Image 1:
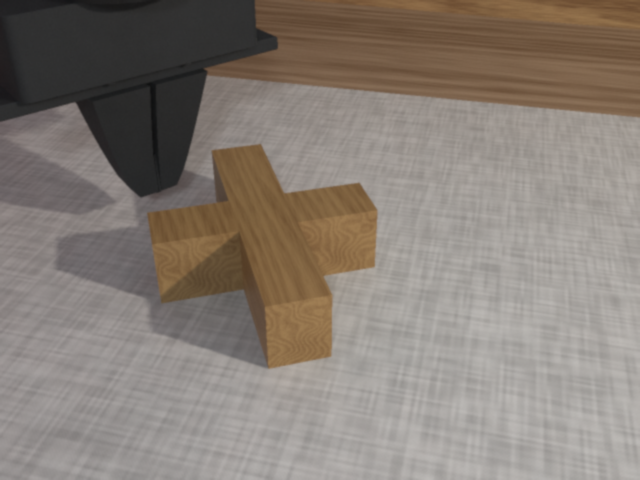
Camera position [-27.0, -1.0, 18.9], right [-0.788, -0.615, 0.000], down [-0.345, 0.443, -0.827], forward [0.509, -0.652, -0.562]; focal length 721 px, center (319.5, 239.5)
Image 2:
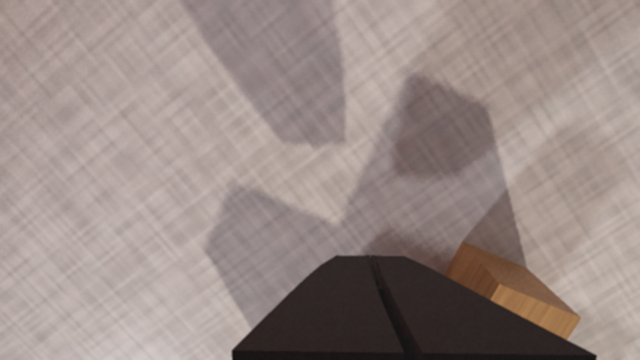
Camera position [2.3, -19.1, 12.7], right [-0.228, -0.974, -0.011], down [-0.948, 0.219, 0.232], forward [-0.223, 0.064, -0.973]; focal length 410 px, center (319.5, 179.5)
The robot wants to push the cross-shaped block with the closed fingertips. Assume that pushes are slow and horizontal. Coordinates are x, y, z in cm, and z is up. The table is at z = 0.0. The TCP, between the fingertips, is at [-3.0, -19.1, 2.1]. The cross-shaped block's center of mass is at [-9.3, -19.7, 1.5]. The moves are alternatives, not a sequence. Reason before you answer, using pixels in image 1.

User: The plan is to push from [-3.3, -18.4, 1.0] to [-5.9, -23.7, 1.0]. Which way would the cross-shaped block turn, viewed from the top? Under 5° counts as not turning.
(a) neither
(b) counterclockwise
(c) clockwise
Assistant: Center of mass: [264, 240]
Path: [148, 217] to [266, 189]
Looking along the push, its line passes 4.8 cm left of the center of mass.
Pushing on the left turns it clockwise.
Answer: c

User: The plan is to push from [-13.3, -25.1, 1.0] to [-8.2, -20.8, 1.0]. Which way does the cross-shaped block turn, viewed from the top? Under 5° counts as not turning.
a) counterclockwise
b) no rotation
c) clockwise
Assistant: Center of mass: [264, 240]
Path: [409, 226] to [263, 229]
Looking along the push, its line passes 1.6 cm right of the center of mass.
Pushing on the right turns it counterclockwise.
Answer: a

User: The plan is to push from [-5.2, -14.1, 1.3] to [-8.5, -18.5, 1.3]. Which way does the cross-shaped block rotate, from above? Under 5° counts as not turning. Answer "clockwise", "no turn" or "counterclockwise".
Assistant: Center of mass: [264, 240]
Path: [98, 269] to [230, 249]
The line of the push goes through the center of mass.
That leaves almost no lever to turn it.
Answer: no turn
